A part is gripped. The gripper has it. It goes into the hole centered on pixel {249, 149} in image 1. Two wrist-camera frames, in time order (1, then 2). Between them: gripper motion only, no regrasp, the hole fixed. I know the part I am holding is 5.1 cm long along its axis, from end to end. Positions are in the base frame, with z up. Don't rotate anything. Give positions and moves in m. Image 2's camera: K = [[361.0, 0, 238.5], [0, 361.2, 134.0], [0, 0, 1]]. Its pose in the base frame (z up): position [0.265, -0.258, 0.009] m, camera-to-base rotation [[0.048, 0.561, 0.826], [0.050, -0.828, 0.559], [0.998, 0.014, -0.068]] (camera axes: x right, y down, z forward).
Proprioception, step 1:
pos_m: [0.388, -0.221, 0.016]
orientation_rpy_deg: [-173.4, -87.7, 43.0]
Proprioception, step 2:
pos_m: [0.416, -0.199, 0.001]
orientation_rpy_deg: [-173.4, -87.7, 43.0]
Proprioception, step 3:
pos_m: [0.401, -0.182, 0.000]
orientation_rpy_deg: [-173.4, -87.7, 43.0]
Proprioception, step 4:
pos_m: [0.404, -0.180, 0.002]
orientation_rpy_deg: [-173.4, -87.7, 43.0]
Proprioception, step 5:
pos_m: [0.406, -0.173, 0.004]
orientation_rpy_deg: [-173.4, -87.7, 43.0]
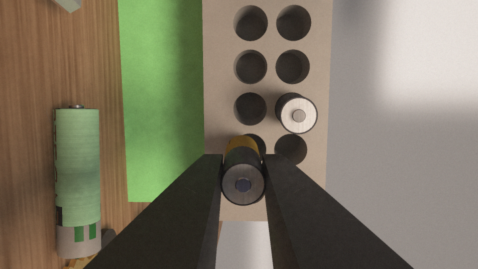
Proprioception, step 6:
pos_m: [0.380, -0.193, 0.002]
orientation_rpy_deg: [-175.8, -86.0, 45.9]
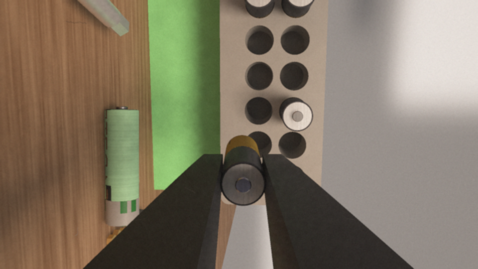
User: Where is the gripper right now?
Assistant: [0.380, -0.193, 0.002]
